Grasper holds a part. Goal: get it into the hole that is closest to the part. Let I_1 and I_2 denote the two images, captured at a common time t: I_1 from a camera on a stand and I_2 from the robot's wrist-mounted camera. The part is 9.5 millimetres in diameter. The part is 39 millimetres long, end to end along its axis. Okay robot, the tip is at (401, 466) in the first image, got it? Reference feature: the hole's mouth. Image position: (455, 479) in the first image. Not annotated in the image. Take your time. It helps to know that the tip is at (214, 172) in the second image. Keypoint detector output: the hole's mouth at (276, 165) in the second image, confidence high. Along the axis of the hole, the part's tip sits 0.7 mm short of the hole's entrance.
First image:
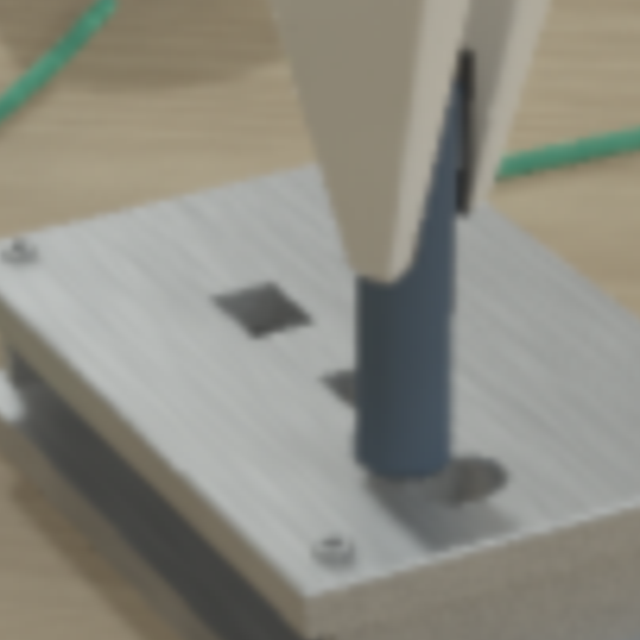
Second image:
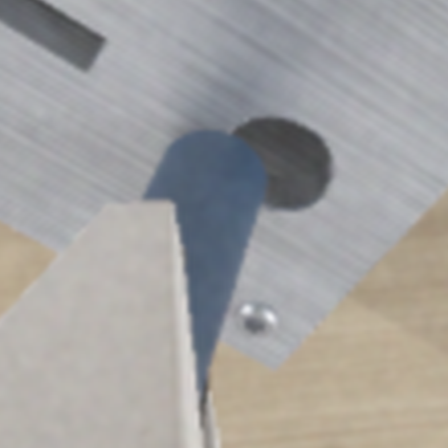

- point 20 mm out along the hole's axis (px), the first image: (441, 290)
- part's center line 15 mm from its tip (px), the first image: (404, 319)
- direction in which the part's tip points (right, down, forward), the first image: [-0.01, 0.97, 0.23]
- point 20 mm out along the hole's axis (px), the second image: (232, 318)
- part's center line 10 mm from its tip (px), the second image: (191, 231)
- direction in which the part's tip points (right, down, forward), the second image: [0.02, -0.47, 0.88]
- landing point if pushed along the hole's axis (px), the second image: (216, 168)
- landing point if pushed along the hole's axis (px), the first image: (402, 472)
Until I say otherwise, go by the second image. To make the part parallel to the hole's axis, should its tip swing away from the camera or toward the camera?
toward
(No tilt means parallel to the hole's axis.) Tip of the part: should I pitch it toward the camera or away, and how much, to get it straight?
Toward, 7°
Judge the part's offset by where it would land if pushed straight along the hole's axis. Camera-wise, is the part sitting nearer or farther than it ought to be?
farther
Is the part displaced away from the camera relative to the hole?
Yes
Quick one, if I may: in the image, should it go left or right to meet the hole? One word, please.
right
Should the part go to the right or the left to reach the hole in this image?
The right
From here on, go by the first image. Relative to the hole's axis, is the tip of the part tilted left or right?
left
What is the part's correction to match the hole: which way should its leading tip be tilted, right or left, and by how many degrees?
Right, 5 degrees
